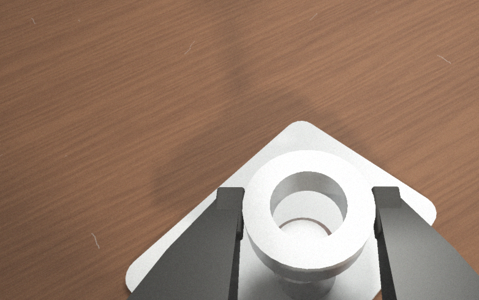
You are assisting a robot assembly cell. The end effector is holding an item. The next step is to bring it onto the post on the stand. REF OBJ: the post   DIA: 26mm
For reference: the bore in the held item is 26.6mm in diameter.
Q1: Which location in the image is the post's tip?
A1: (301, 246)

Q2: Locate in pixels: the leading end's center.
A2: (307, 221)

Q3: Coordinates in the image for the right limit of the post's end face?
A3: (330, 241)

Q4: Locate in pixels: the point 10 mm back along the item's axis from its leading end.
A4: (308, 209)

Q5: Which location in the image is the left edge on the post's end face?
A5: (272, 252)

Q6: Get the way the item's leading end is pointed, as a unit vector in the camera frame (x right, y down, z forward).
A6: [0.00, 0.53, 0.85]

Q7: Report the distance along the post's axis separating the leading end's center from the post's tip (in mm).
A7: 4

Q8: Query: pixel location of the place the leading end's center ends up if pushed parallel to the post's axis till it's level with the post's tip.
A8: (308, 225)

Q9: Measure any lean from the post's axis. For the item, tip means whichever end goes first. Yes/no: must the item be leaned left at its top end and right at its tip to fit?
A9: yes

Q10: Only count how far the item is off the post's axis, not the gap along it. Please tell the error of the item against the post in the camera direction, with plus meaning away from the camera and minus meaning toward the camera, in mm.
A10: +8 mm
